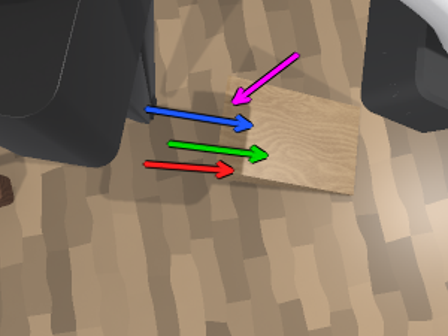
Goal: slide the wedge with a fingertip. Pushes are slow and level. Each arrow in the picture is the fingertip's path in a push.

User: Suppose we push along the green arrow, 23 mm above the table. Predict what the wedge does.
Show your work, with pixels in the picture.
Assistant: The push goes from (170, 143) to (264, 155).
In the picture, it goes mostly right.
The center of mass is at (272, 136). Projected to the push's height, it's at (274, 130).
The push's line passes below the center of mass.
Pushing right, below the center of mass, turns it counterclockwise.
Answer: It slides, and turns counterclockwise by about 15° (seen from above).
